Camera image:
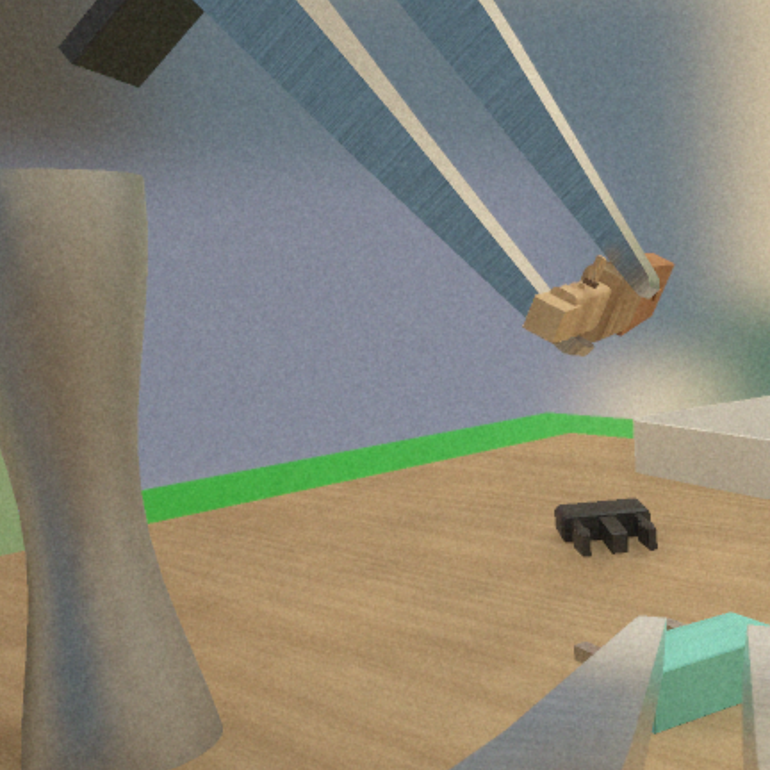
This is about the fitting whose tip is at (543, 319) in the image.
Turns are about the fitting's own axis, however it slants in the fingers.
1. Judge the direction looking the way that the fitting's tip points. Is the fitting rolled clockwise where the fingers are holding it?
Yes
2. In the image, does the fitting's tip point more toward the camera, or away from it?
Toward
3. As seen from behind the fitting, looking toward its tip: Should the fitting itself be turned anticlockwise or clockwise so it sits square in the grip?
Anticlockwise
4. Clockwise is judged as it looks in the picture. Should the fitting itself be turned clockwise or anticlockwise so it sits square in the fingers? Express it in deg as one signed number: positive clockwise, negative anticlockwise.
24
